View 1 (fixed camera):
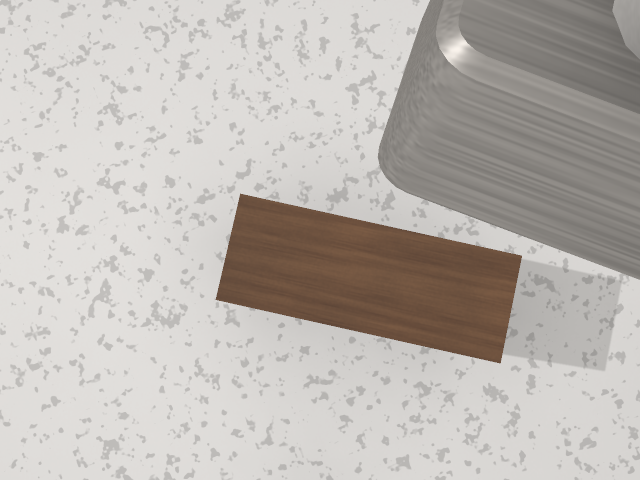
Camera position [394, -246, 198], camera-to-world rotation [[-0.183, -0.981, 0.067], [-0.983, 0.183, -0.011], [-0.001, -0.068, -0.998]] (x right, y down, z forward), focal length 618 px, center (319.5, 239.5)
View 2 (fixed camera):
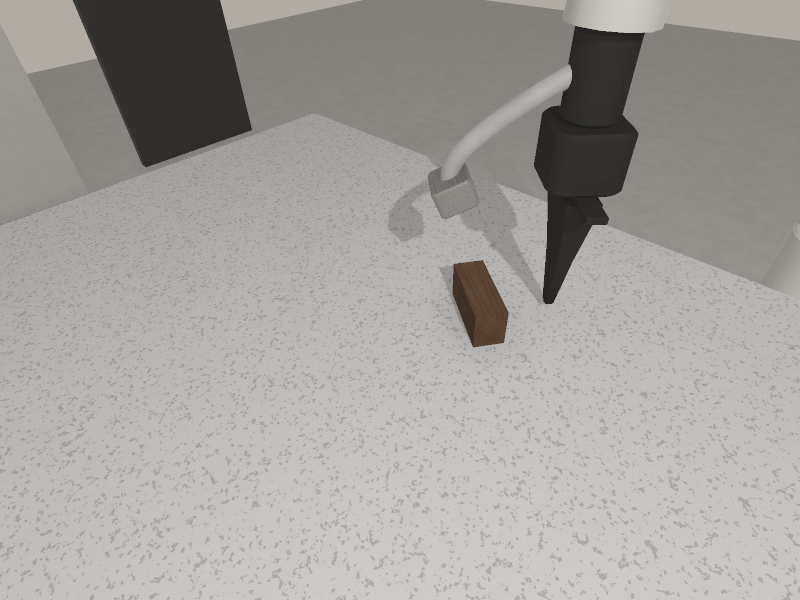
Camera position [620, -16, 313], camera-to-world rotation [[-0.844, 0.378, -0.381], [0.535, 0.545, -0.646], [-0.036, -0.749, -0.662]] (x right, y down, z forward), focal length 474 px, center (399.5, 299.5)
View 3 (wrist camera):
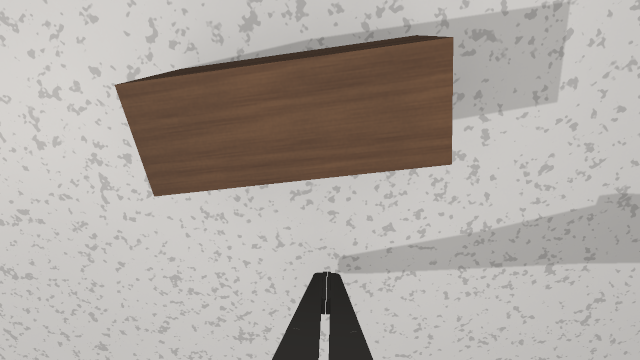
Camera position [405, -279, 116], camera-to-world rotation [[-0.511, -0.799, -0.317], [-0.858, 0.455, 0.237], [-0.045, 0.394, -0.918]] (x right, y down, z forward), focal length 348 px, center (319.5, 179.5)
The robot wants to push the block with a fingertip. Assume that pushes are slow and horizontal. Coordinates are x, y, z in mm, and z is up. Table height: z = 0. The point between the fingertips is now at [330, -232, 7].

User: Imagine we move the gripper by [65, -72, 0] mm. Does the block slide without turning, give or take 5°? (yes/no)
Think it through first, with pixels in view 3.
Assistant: The push goes from [326, 279] to [431, 17].
In view 3, it goes mostly up.
The center of mass is at [295, 109]. Projected to the push's height, it's at [299, 101].
The push's line passes right of the center of mass.
Pushing up, right of the center of mass, turns it counterclockwise.
Answer: no

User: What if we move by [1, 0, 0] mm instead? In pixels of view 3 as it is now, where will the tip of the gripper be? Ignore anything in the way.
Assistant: [325, 277]

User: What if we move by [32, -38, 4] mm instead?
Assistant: [379, 172]
